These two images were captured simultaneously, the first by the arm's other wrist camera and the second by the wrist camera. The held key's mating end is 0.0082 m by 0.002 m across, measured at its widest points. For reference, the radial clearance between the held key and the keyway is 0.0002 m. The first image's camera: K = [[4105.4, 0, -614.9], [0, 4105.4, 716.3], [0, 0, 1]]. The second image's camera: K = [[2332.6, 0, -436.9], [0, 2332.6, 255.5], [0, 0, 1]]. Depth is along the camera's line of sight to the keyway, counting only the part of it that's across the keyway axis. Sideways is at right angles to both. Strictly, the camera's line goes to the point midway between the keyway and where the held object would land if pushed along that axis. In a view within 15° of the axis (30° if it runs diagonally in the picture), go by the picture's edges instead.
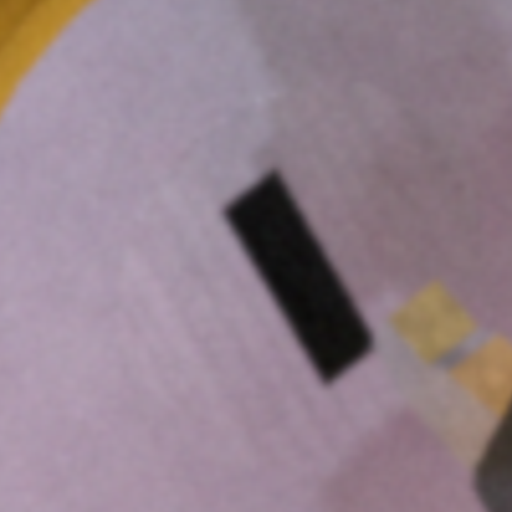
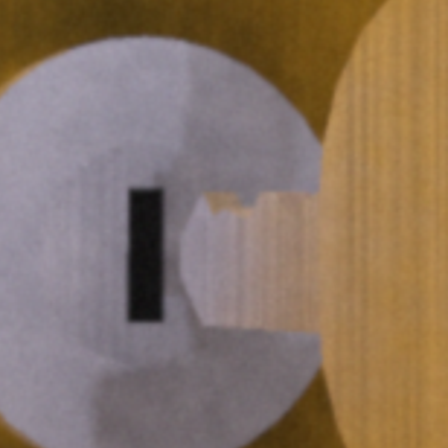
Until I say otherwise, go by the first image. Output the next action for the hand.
It's lined up and straight, so slide it straight in.
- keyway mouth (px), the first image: [300, 278]
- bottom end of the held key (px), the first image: [412, 351]
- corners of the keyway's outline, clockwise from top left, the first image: [218, 210], [275, 166], [379, 345], [324, 387]
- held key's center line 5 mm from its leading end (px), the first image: [490, 403]
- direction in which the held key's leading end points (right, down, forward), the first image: [-0.29, -0.41, 0.86]
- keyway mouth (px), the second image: [145, 255]
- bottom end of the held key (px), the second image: [196, 256]
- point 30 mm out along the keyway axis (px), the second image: [385, 255]
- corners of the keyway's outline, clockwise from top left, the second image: [126, 187], [163, 187], [163, 322], [126, 322]
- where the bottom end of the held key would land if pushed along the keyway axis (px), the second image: [145, 255]
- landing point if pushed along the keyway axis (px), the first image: [301, 279]
